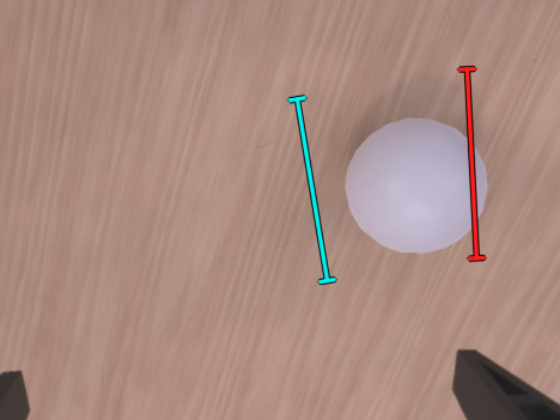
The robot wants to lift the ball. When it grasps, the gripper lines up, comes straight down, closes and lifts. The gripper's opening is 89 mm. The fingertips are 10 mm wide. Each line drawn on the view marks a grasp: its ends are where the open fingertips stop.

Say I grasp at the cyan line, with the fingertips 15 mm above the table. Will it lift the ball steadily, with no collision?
No
